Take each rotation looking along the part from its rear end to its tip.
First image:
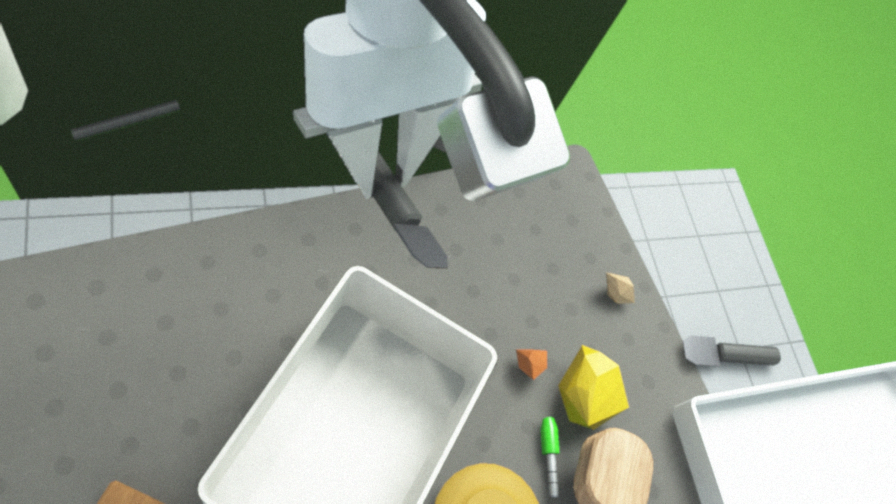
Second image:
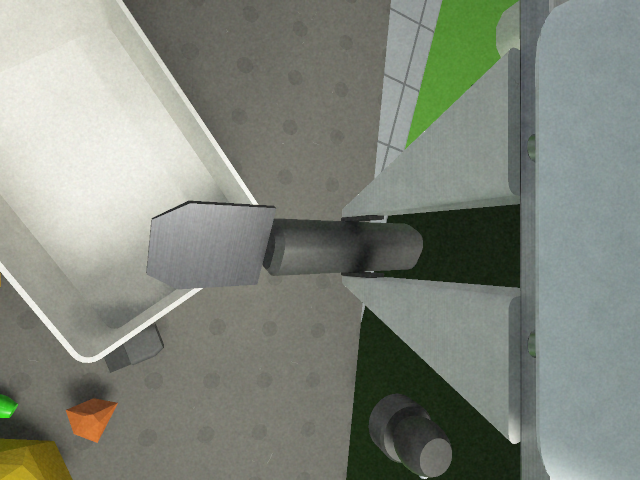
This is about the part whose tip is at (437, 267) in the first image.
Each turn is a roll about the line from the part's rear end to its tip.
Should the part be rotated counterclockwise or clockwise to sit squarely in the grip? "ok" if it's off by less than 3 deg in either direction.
Clockwise
